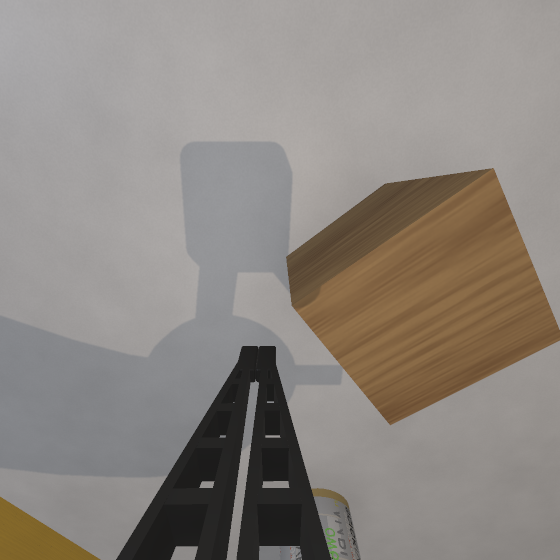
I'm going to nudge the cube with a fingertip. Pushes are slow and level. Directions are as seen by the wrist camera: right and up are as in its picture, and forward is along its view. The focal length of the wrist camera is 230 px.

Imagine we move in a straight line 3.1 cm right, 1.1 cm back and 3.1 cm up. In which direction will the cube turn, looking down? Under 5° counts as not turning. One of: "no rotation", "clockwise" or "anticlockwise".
clockwise

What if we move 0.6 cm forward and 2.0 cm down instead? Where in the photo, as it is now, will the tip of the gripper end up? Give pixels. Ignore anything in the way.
(260, 387)

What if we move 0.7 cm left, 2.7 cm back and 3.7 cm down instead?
(232, 477)
